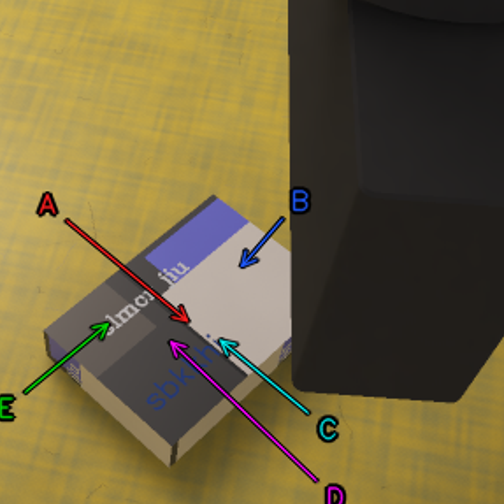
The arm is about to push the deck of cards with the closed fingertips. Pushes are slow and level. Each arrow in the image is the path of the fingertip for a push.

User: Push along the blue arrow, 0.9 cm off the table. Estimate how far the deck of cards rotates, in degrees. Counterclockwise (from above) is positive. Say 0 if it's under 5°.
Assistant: 0
